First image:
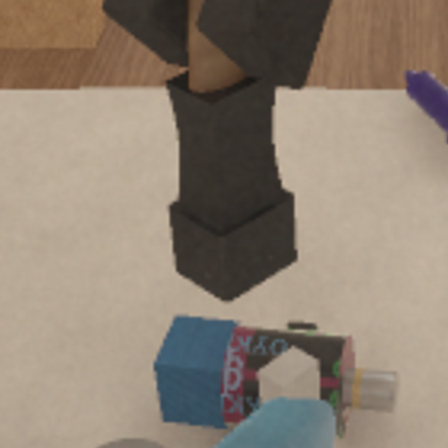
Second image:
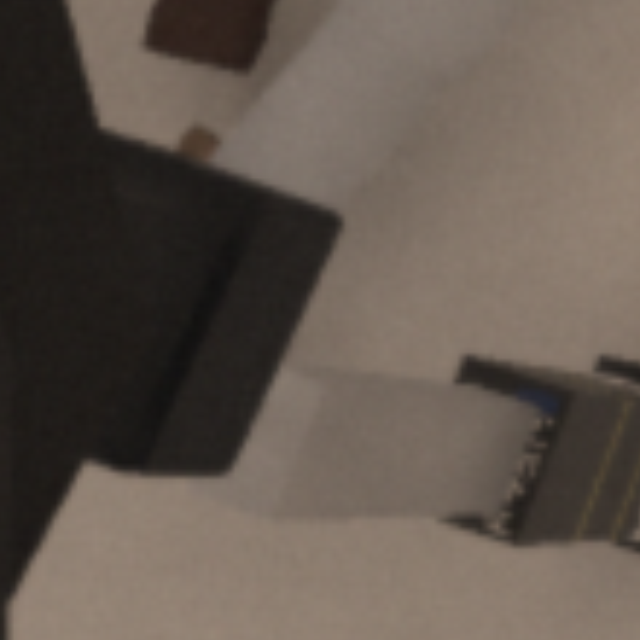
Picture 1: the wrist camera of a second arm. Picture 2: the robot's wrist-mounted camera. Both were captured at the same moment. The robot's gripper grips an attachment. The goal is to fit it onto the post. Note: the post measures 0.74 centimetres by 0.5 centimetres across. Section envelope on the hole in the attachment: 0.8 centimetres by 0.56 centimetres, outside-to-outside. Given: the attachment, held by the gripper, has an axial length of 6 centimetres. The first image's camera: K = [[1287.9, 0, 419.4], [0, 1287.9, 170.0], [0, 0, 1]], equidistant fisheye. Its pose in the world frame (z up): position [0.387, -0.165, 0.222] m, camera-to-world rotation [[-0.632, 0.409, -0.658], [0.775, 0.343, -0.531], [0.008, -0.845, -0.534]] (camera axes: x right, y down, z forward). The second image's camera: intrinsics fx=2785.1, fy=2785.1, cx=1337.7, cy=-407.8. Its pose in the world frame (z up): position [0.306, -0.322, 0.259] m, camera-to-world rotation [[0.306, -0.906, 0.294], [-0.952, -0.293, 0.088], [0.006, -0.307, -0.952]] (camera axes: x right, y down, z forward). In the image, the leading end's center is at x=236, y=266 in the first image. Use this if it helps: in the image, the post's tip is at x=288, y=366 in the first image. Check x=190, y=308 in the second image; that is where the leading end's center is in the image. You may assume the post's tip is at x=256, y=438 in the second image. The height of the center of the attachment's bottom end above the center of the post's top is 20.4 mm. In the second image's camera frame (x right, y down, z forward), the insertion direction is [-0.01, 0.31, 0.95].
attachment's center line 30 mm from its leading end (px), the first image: x=220, y=63
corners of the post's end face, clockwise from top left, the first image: x=257, y=371, x=293, y=346, x=318, y=360, x=282, y=386
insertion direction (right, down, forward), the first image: [-0.01, 0.85, 0.53]
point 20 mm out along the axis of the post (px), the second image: x=102, y=430
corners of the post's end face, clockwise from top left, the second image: x=242, y=356, x=327, y=385, x=270, y=521, x=184, y=491
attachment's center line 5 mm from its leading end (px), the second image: x=147, y=301
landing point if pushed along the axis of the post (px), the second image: x=334, y=332
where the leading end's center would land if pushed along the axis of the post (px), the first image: x=247, y=383
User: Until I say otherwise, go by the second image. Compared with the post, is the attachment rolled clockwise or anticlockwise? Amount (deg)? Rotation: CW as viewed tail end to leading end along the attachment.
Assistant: clockwise, 1.6°
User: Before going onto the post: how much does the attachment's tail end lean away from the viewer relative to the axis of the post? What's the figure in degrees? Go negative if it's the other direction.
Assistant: 0.4
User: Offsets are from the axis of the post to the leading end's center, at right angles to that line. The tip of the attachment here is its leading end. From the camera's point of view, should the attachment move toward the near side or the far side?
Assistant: Toward the far side.
